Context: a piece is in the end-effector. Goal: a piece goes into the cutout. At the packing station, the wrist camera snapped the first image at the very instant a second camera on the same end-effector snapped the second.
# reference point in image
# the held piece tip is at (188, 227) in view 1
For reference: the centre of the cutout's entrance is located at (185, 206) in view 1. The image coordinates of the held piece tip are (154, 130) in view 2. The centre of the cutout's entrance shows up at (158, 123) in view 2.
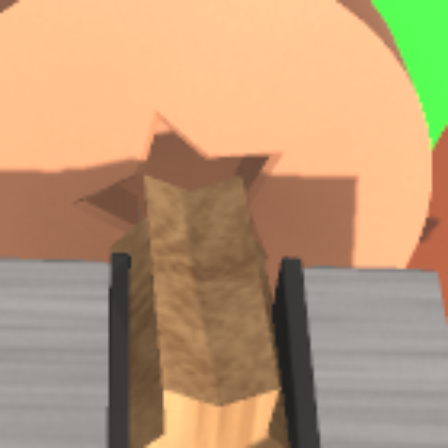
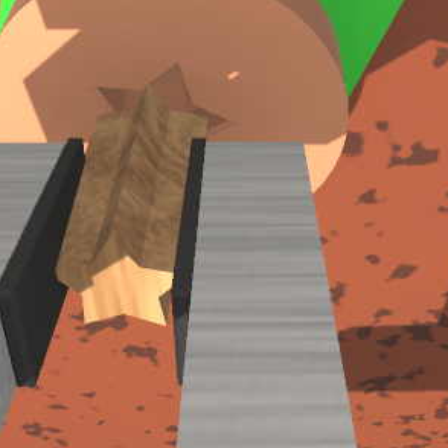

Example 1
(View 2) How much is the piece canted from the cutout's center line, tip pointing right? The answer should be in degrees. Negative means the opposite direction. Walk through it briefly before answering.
Tip at (154, 130)
30 mm back along its center line: (119, 286)
If it were straight, that would be at (128, 299)
The difference has a component of 10.7 px left
At about 8.62 px/mm, that's 10.7 / 8.62 = 1.2 mm
Its rear end leans asin(1.2 / 30) = 2° that way, so its tip points right
=> 2
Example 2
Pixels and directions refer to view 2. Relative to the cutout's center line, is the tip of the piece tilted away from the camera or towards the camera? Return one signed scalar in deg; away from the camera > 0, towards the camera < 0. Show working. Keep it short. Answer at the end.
Tip at (154, 130)
30 mm back along its center line: (119, 286)
If it were straight, that would be at (128, 299)
The difference has a component of 11.2 px towards the camera
At about 4.81 px/mm, that's 11.2 / 4.81 = 2.3 mm
Its rear end leans asin(2.3 / 30) = 4° that way, so its tip points away from the camera
=> 4
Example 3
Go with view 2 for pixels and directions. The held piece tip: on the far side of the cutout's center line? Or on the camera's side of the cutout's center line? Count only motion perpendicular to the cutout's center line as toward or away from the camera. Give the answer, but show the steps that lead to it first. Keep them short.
View 2: tip at (154, 130), cutout at (158, 123)
View 1: tip at (188, 227), cutout at (185, 206)
Let g be the gap along the axis, d the offset away from view 2's camera, and s the offset to the right in view 2
s ≈ -0.4 mm
In view 2 it looks 1.1 mm out along the axis: 0.67 g + 0.74 d = 1.1
In view 1 it looks 2.2 mm out along the axis: 0.56 g - 0.78 d - 0.28 s = 2.2
Solving: g = 2.6 mm, d = -0.8 mm
=> camera's side
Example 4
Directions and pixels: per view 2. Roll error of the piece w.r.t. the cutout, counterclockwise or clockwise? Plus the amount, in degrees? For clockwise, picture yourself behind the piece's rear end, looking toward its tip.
counterclockwise, 18°
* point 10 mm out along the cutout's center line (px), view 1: (190, 261)
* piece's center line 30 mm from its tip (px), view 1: (214, 440)
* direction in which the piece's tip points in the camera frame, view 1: [-0.03, -0.63, 0.78]
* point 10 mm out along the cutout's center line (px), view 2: (151, 169)
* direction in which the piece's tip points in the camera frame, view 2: [0.02, -0.65, 0.76]
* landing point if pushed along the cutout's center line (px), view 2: (156, 119)
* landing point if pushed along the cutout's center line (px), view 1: (187, 213)
